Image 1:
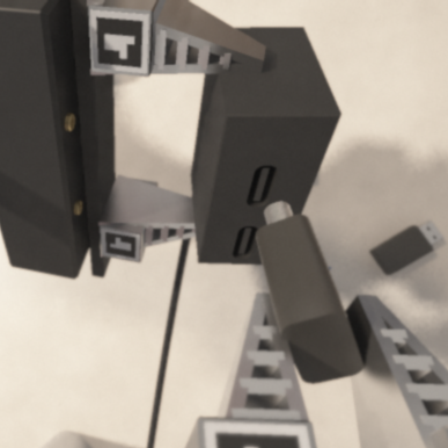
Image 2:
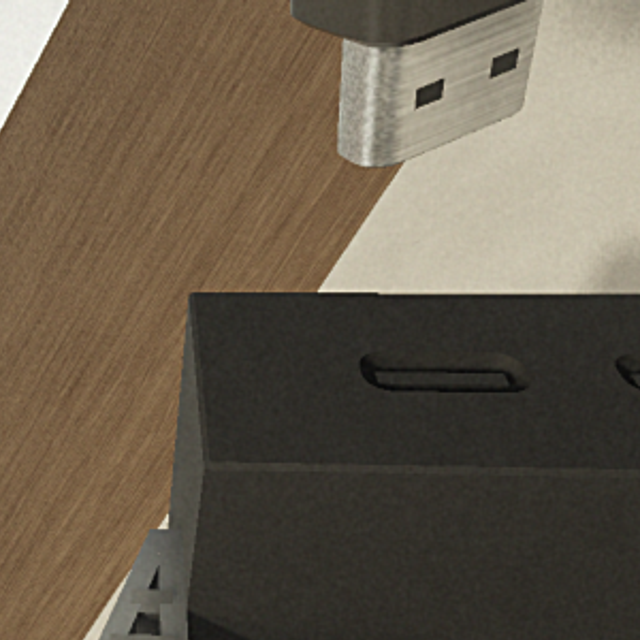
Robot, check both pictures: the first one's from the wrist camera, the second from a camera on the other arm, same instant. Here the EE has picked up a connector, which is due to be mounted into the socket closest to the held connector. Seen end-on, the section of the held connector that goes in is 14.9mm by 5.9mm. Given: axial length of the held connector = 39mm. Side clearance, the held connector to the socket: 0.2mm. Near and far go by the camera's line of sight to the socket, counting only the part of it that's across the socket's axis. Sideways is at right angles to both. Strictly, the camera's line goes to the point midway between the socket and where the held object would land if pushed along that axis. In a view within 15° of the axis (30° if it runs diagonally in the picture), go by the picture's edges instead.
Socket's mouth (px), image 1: (261, 187)
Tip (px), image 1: (282, 225)
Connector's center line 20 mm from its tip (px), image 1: (300, 281)
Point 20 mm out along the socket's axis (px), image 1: (272, 238)
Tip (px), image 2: (429, 129)
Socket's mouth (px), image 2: (443, 371)
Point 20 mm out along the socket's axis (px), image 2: (516, 162)
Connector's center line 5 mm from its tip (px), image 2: (438, 61)
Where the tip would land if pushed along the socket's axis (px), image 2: (364, 368)
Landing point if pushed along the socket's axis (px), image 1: (268, 166)
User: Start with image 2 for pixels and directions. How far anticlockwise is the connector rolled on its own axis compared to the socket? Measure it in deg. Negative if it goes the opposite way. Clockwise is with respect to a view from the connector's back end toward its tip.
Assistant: 28
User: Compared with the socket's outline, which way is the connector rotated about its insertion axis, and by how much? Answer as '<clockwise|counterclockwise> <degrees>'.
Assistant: counterclockwise 28
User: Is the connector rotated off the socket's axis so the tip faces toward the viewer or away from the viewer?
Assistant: Away
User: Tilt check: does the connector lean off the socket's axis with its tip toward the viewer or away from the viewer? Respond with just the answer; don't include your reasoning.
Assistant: Away
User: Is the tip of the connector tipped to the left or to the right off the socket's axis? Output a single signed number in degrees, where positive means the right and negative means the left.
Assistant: 7
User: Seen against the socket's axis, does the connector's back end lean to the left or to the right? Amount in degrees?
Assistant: 7° left
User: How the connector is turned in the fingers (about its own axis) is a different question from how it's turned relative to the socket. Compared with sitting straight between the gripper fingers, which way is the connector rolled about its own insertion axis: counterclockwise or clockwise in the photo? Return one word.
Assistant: counterclockwise
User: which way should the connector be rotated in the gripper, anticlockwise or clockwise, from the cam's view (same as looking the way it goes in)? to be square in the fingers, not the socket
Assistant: clockwise
